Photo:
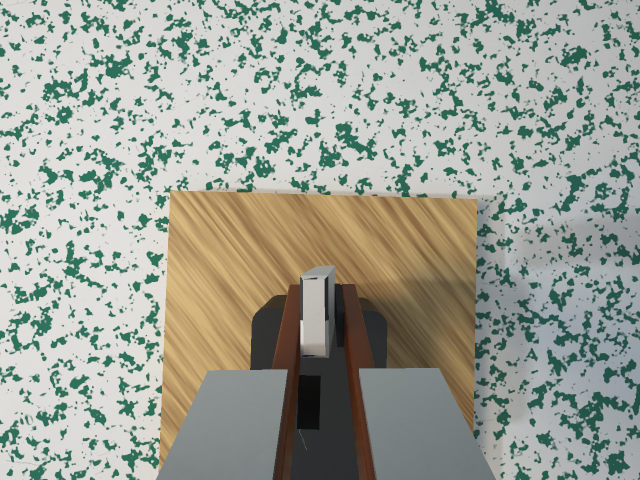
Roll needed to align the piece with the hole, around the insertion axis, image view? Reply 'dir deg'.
cw 2.4
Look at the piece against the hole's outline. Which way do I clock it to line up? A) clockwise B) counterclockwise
A
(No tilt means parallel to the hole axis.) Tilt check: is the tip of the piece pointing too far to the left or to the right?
right
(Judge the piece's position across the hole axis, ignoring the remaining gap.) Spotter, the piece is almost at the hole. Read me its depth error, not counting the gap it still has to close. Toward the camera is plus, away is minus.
+41.1 mm
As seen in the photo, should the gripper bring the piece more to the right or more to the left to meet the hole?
It should bring it more to the left.
